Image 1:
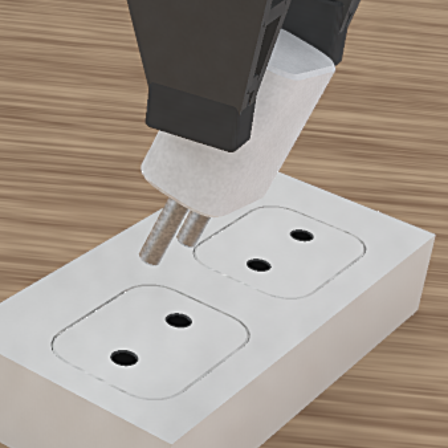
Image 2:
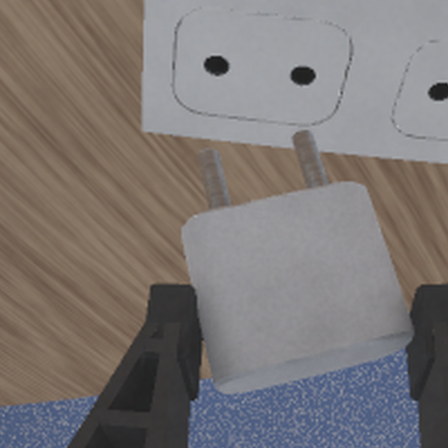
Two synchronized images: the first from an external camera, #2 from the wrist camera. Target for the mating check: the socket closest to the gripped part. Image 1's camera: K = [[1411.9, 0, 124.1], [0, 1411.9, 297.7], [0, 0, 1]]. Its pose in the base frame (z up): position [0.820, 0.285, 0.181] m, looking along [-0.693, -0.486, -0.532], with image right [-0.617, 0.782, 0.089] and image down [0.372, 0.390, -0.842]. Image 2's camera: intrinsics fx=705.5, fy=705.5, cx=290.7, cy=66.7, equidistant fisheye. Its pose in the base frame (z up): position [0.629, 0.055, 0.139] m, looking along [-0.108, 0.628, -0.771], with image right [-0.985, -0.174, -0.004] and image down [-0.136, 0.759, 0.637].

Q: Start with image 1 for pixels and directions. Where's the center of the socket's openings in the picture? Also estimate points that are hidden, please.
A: [152, 338]

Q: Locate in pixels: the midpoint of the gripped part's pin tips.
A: [166, 251]

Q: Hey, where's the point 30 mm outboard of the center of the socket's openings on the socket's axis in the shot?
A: [167, 210]

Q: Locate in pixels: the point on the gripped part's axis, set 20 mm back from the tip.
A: [213, 165]

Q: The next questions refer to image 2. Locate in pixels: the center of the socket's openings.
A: [259, 70]

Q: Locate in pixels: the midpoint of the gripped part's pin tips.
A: [255, 143]

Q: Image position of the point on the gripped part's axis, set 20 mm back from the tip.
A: [279, 235]

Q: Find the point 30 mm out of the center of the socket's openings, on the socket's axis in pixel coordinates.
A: [254, 173]

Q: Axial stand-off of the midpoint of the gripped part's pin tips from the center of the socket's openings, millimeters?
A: 21.1 mm

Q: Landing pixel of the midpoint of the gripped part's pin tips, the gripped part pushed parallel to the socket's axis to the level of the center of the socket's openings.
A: [259, 74]

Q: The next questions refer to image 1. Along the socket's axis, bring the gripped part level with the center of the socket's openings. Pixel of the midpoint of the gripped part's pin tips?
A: [156, 340]

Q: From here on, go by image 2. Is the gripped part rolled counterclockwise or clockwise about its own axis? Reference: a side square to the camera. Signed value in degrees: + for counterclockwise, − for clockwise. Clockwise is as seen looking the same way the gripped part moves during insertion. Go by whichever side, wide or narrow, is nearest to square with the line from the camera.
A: -7

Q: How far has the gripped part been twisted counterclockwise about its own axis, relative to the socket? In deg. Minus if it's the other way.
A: 8

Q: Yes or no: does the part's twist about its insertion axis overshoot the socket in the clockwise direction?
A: No

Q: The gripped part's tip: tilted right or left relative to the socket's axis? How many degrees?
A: 16° left

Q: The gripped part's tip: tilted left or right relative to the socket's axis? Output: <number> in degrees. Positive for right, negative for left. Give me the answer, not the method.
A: -16

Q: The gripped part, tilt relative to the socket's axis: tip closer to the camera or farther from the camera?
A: Closer

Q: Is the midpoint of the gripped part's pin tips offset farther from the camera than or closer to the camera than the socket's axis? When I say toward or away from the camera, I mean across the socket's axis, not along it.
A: Farther

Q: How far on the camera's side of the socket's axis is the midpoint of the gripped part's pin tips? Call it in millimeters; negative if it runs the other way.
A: -1.0
